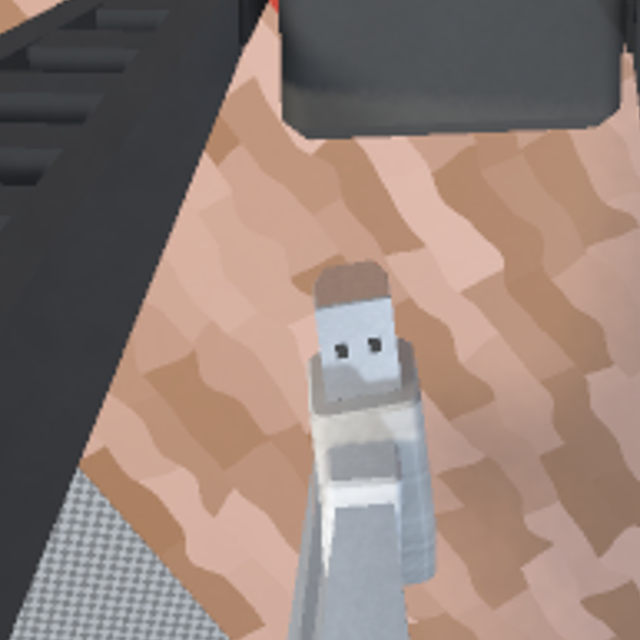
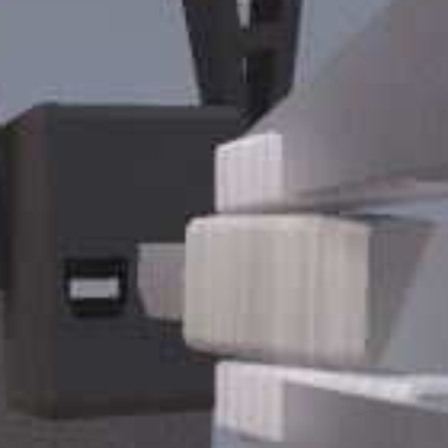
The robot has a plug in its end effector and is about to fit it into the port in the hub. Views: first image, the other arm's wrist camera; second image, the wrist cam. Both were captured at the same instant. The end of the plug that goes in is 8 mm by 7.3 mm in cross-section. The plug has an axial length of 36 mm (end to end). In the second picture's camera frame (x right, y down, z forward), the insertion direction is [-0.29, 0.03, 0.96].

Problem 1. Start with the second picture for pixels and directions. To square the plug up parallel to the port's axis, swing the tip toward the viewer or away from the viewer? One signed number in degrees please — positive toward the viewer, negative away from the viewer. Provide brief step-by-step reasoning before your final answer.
If it were straight, the plug would be seen about 24° from end-on
It's seen about 30° from end-on
Its rear end leans 30 - 24 = 6° away from the viewer, so its tip points toward the viewer
Final answer: -6
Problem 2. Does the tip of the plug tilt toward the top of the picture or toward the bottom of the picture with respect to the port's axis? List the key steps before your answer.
Tip at (172, 280)
30 mm back along its center line: (369, 291)
If it were straight, that would be at (336, 266)
The difference has a component of 28.1 px toward the bottom of the picture
At about 13.22 px/mm, that's 28.1 / 13.22 = 2.1 mm
Its rear end leans asin(2.1 / 30) = 4° that way, so its tip points toward the top of the picture
Final answer: up
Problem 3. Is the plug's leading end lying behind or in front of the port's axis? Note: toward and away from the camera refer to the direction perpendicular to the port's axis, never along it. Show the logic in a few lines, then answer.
The second picture: tip at (172, 280), port at (97, 288)
The first picture: tip at (350, 281), port at (364, 48)
Let g be the gap along the axis, d the offset away from the second picture's camera, and s the offset downward in the second picture
s ≈ -0.2 mm
In the second picture it looks 7.6 mm out along the axis: 0.35 g + 0.94 d = 7.6
In the first picture it looks 24.6 mm out along the axis: 0.93 g + 0.01 d - 0.37 s = 24.6
Solving: g = 26.4 mm, d = -1.7 mm
Final answer: in front
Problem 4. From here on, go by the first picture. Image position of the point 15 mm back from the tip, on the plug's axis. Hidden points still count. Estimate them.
(365, 398)
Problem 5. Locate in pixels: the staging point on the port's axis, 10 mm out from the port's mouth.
(365, 138)
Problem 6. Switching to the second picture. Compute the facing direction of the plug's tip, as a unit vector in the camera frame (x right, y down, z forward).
[-0.39, -0.04, 0.92]
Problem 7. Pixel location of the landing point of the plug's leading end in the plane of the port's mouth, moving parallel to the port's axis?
(83, 287)
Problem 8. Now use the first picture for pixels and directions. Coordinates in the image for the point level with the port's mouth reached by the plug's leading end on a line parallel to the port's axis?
(347, 49)
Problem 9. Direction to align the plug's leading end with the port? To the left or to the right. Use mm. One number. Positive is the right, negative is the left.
1.8
